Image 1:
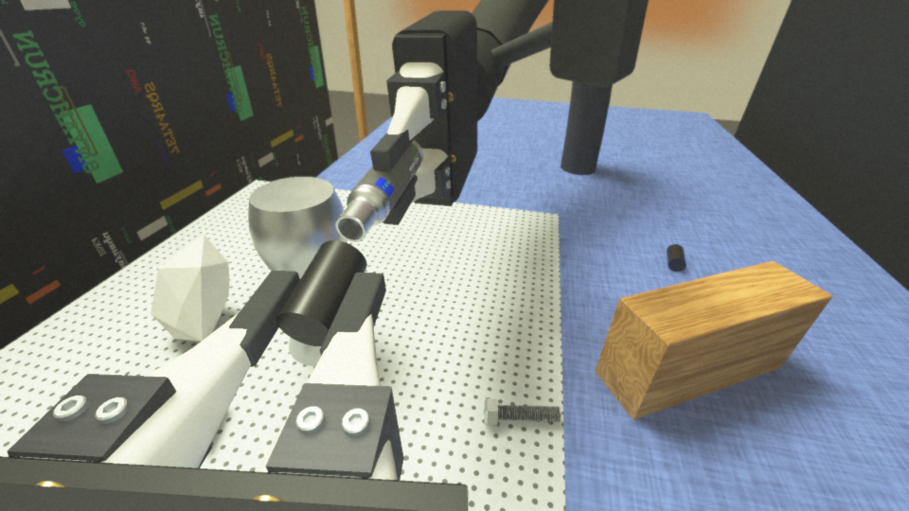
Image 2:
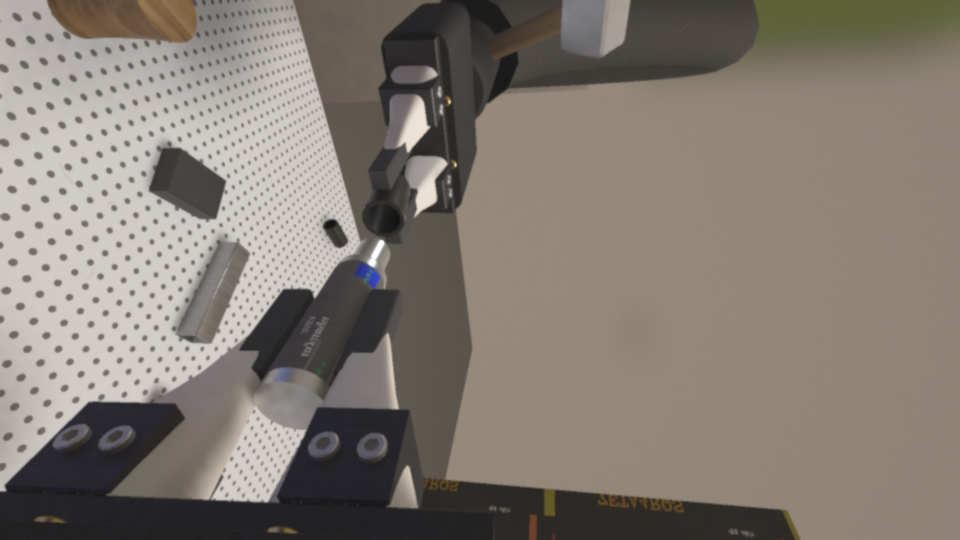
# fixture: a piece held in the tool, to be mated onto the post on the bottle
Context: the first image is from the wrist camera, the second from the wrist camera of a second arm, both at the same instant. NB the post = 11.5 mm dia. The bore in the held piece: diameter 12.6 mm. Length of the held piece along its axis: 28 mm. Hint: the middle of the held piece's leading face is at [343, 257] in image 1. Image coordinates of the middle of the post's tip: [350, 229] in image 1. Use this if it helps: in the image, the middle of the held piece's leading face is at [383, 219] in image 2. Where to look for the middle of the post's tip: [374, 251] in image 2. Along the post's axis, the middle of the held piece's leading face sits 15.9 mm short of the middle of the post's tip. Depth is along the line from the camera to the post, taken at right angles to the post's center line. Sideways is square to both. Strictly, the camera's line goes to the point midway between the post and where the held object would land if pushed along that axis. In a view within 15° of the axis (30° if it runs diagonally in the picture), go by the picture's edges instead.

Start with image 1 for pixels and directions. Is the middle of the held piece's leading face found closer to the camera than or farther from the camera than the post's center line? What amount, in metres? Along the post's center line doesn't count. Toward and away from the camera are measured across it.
Closer, 0.0029 m
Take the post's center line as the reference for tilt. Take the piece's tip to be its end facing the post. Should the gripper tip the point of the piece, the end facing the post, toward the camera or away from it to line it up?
Away from it
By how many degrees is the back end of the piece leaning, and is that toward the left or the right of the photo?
5°, toward the right.
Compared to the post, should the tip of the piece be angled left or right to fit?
Right.
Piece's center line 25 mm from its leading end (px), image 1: [309, 320]
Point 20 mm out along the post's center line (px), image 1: [324, 263]
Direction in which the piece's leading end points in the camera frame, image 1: [0.19, -0.70, 0.68]
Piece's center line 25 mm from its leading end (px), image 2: [390, 191]
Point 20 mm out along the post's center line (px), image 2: [388, 225]
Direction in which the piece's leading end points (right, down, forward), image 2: [0.06, 0.56, -0.82]
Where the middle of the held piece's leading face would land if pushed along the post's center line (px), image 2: [371, 240]
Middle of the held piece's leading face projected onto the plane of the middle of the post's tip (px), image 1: [362, 230]
